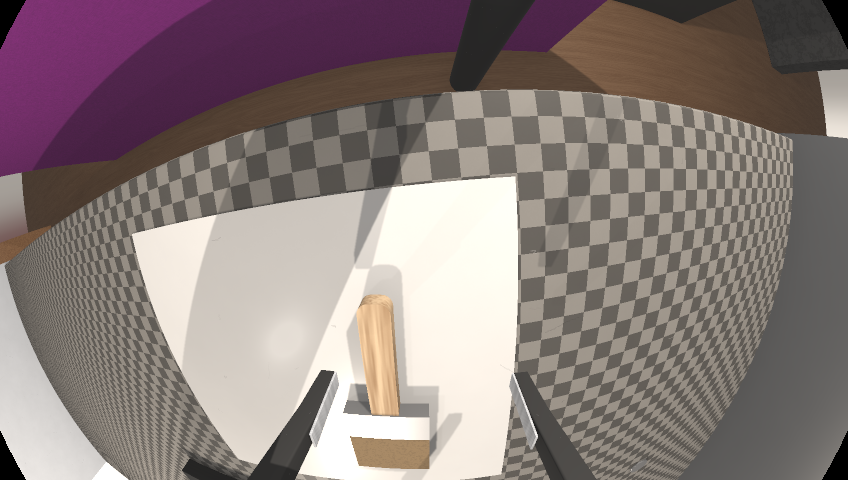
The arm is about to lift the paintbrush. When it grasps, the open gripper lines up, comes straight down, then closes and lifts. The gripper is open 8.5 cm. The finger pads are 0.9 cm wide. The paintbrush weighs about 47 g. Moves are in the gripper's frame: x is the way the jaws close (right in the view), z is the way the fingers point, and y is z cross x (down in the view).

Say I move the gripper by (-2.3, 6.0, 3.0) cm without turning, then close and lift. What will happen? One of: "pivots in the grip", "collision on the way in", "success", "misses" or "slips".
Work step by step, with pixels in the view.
Open fingertips: (330, 409) and (452, 416)
Their height above the table: 0.5 cm
Way in: clear.
The fingers overlap it by 0.8 cm from their tips.
Width at the pads: 5.6 cm
Once gripped, the pads press on it head-on.
Weight: about 47 g
Center of mass: (387, 418), 0.3 cm horizontally from the middle of where it's gripped
The pads can hold that.
Answer: success

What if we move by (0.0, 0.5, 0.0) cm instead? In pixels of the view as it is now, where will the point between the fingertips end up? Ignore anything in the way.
(424, 390)

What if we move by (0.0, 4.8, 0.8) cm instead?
(423, 429)
